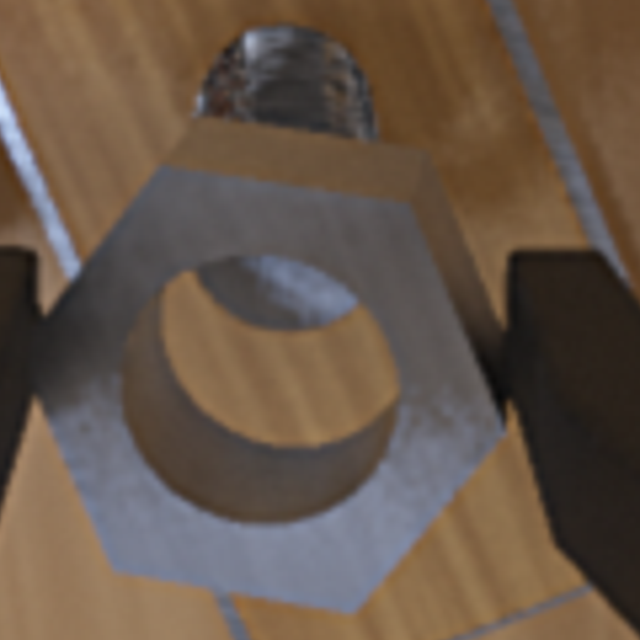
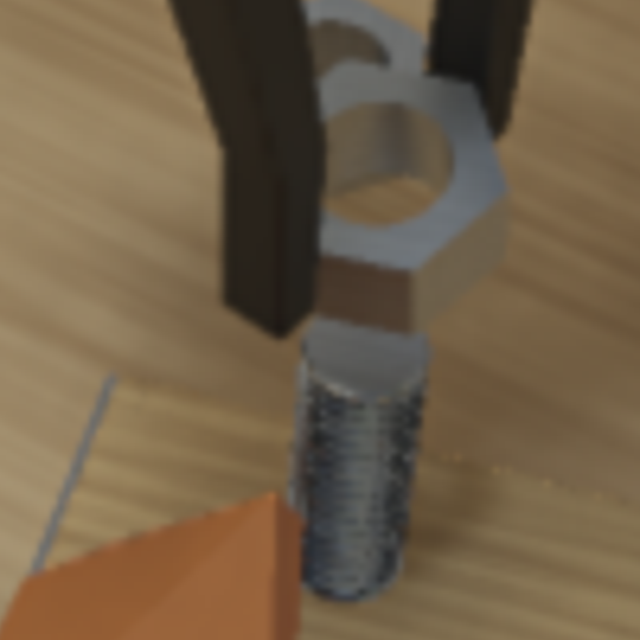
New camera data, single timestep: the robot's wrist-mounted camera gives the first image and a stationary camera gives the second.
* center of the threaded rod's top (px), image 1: (287, 235)
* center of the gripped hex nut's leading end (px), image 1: (289, 322)
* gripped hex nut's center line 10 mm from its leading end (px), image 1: (266, 372)
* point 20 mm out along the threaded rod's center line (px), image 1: (289, 318)
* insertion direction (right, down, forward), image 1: [0.00, -0.17, 0.98]
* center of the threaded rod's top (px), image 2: (366, 345)
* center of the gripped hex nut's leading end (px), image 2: (380, 233)
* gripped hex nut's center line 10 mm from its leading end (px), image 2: (379, 182)
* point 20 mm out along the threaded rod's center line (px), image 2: (378, 234)
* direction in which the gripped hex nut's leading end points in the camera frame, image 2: [0.09, 0.44, 0.90]
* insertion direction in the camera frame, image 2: [0.00, 0.53, 0.85]
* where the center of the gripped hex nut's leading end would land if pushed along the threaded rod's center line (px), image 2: (367, 346)
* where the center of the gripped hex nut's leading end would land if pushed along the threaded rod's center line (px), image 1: (287, 237)
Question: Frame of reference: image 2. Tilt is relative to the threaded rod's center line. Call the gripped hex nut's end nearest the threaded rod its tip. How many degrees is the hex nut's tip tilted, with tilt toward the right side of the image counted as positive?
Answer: 4°
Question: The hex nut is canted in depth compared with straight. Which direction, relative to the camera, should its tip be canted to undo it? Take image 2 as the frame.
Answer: Toward the camera
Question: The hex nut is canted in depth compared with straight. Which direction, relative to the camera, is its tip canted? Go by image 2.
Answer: Away from the camera
